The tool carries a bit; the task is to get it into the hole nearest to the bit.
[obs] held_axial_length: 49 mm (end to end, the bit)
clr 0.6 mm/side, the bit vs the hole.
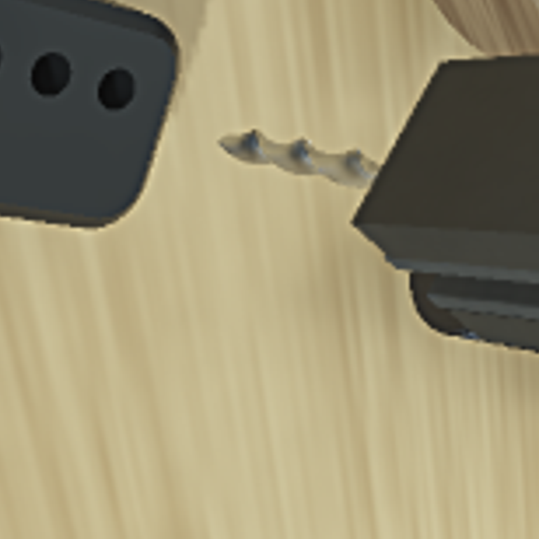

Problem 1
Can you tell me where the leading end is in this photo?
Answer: (233, 141)

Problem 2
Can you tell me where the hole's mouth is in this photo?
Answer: (116, 89)

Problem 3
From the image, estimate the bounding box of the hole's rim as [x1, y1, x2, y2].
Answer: [97, 68, 135, 110]

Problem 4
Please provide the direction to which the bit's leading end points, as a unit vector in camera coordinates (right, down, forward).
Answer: [-0.54, -0.13, 0.83]

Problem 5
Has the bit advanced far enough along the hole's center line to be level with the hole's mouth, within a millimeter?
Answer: no

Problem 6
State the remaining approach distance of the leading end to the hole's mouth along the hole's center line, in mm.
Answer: 20.8 mm

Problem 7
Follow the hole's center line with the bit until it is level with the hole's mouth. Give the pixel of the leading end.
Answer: (110, 82)

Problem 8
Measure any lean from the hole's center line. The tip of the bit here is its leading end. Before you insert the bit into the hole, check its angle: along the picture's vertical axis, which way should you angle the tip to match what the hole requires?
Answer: Up

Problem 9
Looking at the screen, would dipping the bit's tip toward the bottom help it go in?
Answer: No

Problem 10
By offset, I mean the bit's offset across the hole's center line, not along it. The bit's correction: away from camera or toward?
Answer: Away from the camera.

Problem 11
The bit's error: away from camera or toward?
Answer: Toward the camera.

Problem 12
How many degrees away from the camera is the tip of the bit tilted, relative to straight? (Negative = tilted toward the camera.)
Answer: 10°

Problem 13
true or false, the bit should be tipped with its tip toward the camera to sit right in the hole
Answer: true

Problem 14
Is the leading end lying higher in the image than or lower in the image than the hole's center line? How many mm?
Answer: higher, 0.3 mm
